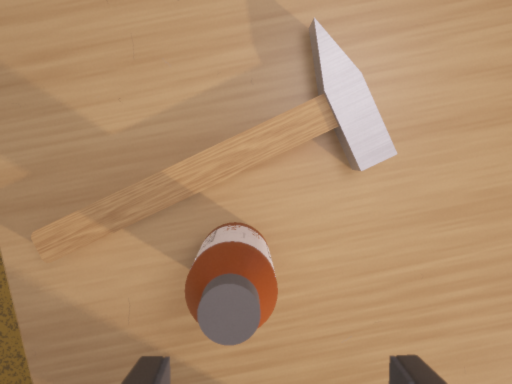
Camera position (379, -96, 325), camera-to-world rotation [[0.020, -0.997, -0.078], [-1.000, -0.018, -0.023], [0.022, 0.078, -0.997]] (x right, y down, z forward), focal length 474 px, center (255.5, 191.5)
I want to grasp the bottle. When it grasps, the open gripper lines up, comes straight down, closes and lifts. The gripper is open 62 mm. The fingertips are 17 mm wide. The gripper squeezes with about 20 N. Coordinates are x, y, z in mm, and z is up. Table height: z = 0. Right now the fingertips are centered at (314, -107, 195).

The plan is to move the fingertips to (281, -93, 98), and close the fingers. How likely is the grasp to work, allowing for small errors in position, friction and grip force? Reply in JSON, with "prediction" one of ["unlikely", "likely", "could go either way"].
{"prediction": "unlikely"}

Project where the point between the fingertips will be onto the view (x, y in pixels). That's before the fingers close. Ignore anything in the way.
(236, 354)

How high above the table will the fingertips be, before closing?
98 mm

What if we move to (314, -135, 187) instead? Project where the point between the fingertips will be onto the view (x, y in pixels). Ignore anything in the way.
(370, 373)

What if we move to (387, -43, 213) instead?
(17, 115)
